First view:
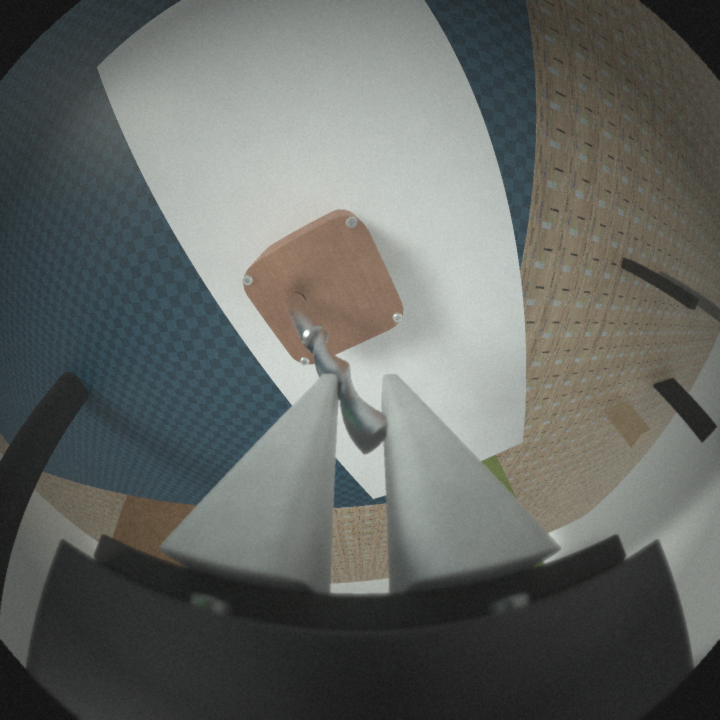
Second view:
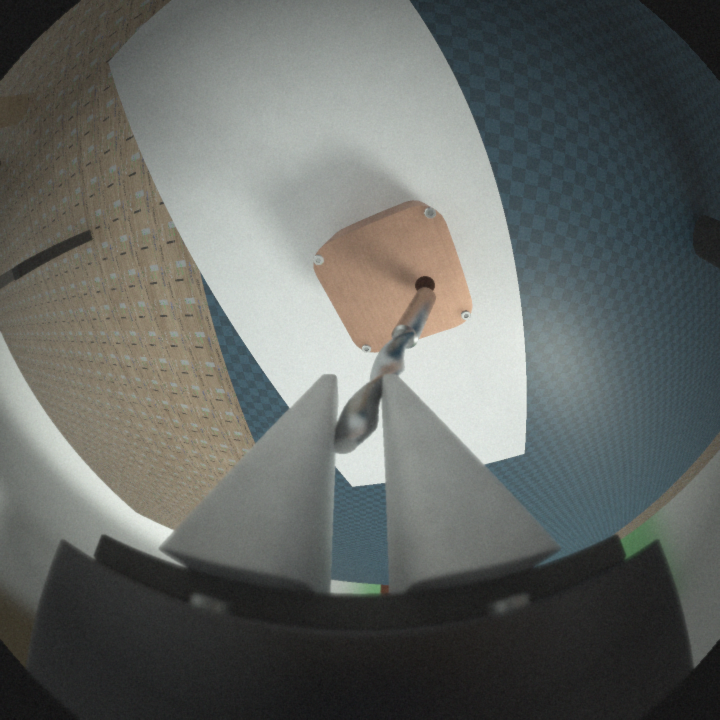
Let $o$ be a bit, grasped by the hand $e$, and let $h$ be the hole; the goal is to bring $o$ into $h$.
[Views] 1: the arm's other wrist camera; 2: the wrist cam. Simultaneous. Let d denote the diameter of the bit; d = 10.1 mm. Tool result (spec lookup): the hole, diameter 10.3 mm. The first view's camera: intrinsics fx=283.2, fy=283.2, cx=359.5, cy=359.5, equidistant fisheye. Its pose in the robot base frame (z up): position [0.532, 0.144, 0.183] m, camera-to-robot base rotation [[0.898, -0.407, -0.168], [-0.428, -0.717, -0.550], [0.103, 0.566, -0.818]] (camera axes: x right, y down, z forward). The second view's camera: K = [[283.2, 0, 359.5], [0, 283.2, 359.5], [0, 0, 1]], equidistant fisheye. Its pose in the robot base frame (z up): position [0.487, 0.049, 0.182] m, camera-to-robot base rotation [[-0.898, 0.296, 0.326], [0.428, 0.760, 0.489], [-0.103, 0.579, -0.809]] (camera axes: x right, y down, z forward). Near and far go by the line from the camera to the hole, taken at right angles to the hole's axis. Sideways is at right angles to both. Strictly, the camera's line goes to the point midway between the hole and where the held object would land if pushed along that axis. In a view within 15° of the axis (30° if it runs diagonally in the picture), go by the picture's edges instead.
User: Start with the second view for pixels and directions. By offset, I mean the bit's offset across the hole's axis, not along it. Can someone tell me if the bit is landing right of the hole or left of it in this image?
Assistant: It's landing left of it.
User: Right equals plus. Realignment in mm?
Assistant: 1.0 mm
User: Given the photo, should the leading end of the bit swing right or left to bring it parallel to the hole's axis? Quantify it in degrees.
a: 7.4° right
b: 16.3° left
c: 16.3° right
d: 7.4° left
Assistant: b
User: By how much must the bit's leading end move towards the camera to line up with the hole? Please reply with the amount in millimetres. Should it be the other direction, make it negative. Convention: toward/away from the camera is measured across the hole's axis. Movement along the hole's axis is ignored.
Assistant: 2.8
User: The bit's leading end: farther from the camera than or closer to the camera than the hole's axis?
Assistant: Farther
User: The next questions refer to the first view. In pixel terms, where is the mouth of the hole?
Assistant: (296, 301)
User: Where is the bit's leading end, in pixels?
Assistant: (294, 302)
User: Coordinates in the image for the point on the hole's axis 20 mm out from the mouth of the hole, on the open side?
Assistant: (292, 318)
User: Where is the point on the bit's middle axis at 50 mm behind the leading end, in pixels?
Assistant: (322, 350)
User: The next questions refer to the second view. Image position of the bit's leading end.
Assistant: (426, 296)
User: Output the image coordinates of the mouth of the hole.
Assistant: (425, 285)
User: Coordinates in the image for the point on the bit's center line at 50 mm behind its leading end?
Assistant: (397, 350)
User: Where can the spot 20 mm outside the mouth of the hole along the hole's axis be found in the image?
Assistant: (429, 301)
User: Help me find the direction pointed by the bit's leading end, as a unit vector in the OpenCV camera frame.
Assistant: [0.39, -0.55, 0.74]
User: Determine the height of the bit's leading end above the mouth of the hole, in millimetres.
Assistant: 7.4 mm
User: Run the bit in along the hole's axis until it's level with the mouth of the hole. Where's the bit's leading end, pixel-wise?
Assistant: (424, 290)
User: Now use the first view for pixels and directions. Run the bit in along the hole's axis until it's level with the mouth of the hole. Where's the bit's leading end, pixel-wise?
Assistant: (295, 296)
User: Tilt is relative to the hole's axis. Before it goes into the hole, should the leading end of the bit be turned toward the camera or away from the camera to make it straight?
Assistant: toward
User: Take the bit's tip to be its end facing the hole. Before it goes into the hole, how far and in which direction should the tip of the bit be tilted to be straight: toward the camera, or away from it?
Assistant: 7.0° toward the camera
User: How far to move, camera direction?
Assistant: 2.8 mm away from the camera.
